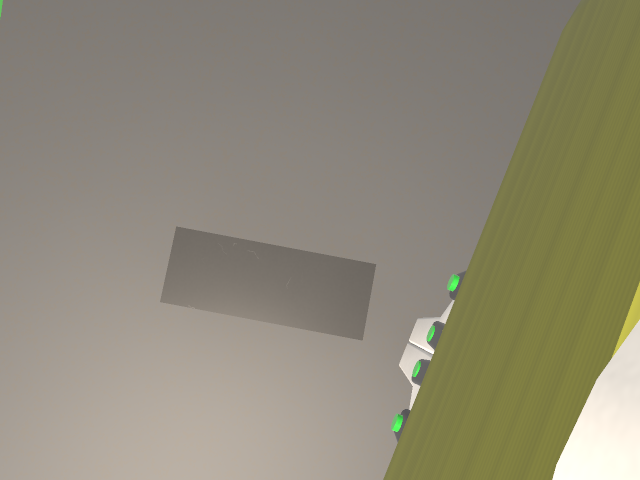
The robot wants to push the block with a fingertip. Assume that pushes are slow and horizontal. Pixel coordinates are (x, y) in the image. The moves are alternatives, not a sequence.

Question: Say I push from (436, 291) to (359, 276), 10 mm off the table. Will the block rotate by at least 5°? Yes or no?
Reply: No

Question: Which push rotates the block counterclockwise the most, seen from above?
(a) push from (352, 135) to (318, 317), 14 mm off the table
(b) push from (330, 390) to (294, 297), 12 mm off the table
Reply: (b)

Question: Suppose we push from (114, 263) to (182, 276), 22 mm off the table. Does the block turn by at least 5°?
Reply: No

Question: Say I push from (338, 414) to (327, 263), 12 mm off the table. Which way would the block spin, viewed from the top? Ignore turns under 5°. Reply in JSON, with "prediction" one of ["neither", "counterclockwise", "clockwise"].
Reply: {"prediction": "counterclockwise"}

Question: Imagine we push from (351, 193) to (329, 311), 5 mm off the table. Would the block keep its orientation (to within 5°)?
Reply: No.

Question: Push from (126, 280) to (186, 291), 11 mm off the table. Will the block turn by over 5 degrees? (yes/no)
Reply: no
